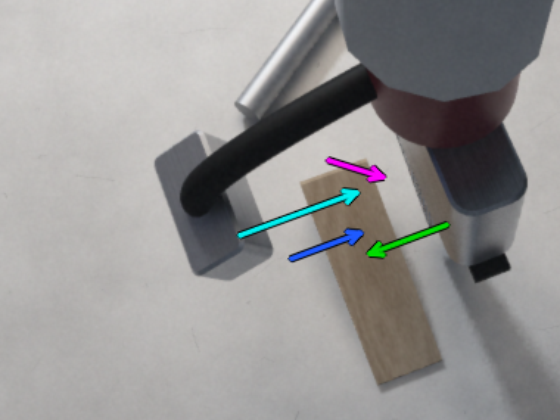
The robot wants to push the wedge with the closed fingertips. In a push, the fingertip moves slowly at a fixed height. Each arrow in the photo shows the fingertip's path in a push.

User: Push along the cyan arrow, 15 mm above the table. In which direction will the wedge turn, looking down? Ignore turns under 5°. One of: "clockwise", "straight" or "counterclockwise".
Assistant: clockwise

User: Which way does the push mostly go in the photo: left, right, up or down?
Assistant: right
